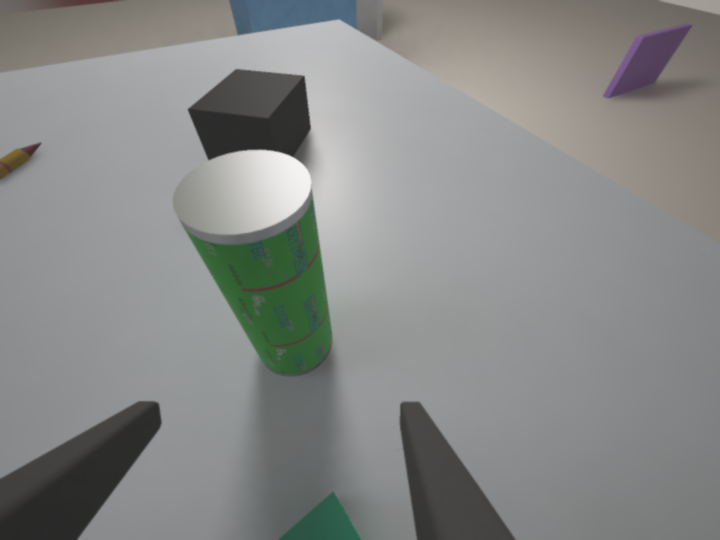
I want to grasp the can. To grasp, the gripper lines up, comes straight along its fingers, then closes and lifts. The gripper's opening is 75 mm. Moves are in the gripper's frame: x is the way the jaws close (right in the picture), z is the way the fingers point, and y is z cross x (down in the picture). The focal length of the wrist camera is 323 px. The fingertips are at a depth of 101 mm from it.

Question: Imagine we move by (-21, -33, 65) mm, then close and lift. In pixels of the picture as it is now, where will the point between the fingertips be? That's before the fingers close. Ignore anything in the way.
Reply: (266, 270)

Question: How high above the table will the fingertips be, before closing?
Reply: 89 mm

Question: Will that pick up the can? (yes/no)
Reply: yes

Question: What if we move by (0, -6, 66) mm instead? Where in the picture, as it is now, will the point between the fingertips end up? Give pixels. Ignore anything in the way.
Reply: (311, 321)

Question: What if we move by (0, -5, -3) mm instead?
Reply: (276, 406)

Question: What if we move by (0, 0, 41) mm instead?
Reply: (302, 354)
